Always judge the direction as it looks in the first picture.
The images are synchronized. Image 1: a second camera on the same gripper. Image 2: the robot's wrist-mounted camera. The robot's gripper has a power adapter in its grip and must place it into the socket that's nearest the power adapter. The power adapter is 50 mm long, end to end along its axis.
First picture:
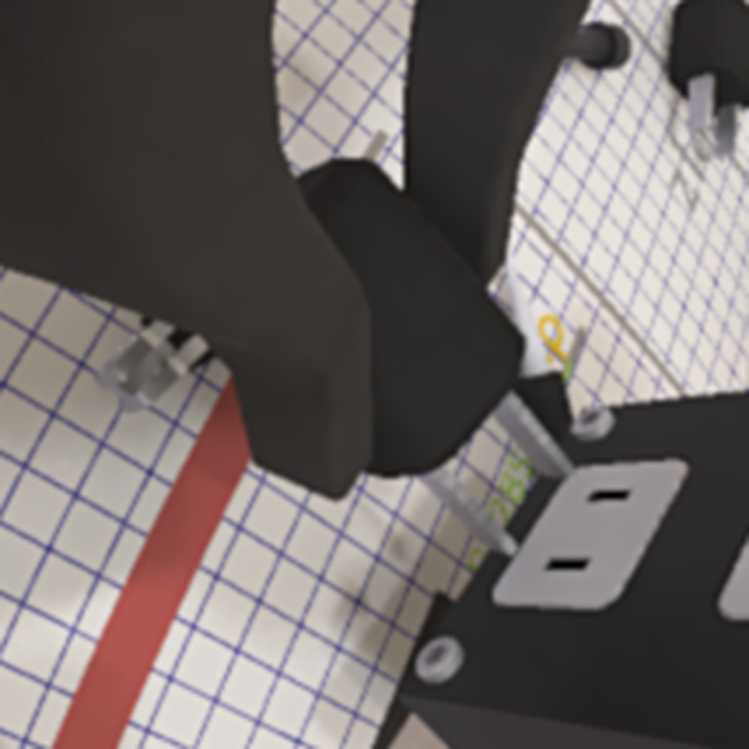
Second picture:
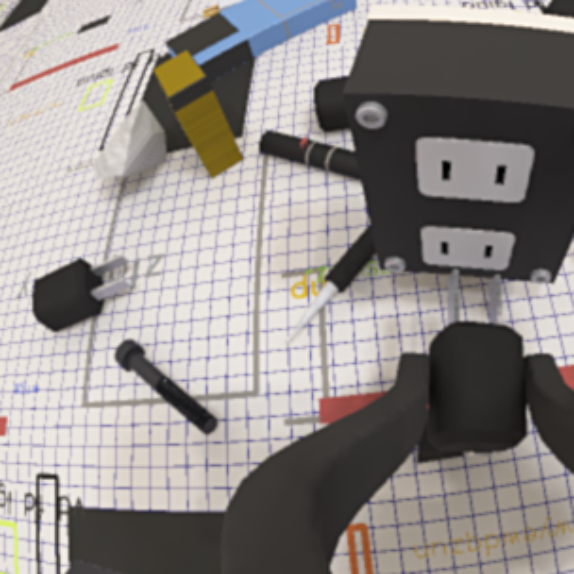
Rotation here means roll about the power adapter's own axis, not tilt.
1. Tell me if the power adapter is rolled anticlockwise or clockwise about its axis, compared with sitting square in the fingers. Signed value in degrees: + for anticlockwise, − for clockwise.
-15
